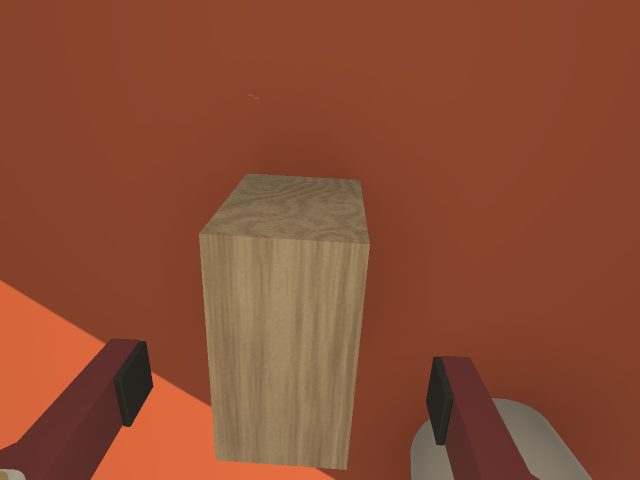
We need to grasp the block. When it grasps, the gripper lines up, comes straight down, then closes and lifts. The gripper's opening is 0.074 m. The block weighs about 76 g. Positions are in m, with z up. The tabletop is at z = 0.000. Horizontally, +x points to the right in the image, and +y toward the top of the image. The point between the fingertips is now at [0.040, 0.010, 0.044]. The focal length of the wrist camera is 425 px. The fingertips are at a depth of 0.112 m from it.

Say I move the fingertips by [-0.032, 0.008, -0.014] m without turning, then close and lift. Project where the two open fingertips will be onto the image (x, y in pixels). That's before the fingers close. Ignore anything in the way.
[58, 307] and [309, 320]

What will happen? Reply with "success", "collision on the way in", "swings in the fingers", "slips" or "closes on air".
collision on the way in

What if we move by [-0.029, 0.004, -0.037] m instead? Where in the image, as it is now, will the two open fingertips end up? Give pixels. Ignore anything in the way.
[111, 281] and [324, 292]

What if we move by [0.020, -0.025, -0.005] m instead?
[236, 420] and [485, 435]
